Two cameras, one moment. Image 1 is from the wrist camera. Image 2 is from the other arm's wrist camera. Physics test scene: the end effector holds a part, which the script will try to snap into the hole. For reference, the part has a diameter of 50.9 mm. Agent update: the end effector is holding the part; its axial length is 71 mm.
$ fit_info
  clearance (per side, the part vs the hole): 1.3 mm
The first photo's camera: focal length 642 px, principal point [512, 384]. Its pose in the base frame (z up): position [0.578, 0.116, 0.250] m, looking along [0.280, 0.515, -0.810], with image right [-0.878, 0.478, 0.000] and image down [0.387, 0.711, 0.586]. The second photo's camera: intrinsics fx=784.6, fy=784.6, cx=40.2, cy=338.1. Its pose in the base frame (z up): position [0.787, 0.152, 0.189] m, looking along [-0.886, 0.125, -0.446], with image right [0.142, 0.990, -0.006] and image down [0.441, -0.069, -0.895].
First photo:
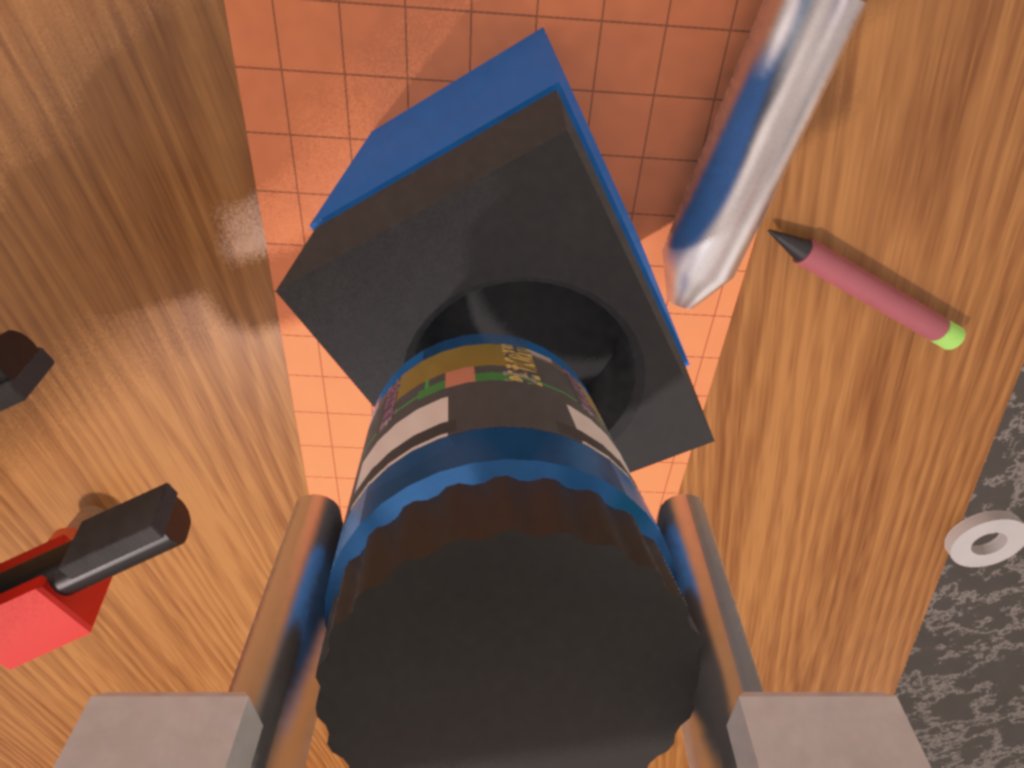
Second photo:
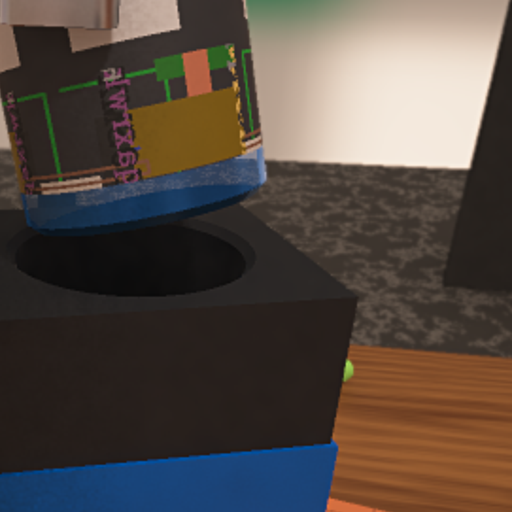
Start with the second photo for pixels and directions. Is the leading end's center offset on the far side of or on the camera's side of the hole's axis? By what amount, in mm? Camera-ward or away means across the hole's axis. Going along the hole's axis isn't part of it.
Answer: camera's side, 10.1 mm

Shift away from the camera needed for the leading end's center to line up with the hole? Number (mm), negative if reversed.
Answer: 10.1

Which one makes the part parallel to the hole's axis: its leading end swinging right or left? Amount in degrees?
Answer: left, 12°

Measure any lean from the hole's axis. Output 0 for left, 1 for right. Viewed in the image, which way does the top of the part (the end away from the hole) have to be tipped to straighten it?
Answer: 1

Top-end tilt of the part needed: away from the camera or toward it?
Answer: The top end needs tilting 9° toward the camera.

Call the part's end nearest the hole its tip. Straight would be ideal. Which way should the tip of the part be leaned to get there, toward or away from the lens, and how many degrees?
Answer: Away from the lens, 9°

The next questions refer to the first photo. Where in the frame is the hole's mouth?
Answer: [524, 386]

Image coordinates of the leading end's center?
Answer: [484, 438]

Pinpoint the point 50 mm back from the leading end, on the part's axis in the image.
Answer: [501, 583]

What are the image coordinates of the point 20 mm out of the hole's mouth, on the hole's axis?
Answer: [525, 441]

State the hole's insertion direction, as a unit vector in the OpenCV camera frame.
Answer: [0.00, -0.59, 0.81]

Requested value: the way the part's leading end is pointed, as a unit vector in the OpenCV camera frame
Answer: [-0.09, -0.37, 0.92]

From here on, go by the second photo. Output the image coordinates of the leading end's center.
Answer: [145, 208]

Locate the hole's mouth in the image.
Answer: [129, 247]

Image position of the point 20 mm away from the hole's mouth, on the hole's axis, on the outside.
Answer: [133, 162]

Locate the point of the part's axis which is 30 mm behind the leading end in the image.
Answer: [120, 63]

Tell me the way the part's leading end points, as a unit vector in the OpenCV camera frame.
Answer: [0.20, 0.94, 0.28]

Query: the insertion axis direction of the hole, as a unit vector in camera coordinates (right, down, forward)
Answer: [0.01, 0.89, 0.45]

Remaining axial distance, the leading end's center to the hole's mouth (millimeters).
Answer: 12.7 mm

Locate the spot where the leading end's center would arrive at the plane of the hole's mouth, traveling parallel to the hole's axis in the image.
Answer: [141, 263]

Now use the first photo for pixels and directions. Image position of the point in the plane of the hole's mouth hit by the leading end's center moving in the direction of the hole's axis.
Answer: [486, 404]

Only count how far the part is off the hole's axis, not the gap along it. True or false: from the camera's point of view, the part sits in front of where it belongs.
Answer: False

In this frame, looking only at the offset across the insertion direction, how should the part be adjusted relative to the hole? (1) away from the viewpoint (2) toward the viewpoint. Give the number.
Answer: 2

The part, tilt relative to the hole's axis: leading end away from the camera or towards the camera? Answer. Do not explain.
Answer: away

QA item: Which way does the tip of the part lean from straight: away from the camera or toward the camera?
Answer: The tip leans 14° away from the camera.
